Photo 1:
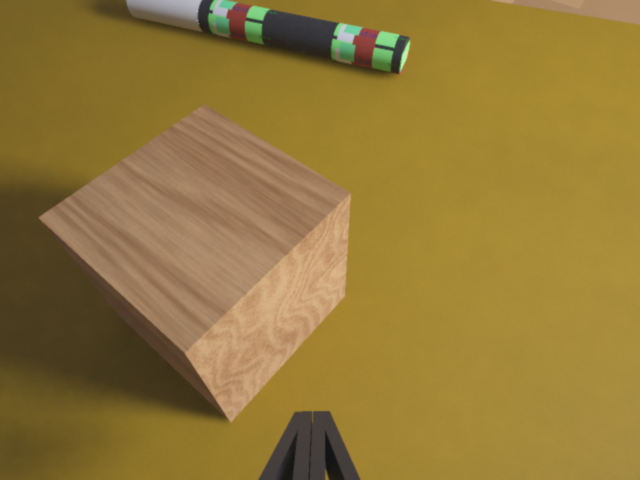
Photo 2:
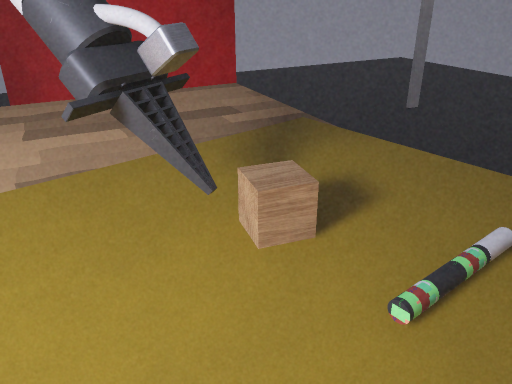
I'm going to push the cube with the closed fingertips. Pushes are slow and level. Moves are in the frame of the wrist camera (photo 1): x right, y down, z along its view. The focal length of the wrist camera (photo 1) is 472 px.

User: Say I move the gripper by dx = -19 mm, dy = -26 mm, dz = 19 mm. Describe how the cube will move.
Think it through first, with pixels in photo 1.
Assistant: The push goes from [312, 426] to [233, 285].
In photo 1, it goes mostly up.
The center of mass is at [217, 263]. Projected to the push's height, it's at [209, 242].
The push's line passes through the center of mass.
Pushing up, through the center of mass, slides it with almost no turn.
Answer: It slides along with almost no turn.

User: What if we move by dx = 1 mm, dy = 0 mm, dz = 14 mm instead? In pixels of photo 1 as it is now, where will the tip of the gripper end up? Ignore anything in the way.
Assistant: [319, 402]

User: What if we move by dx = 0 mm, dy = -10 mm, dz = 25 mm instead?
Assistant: [314, 348]

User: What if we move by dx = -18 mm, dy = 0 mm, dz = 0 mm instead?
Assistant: [222, 426]
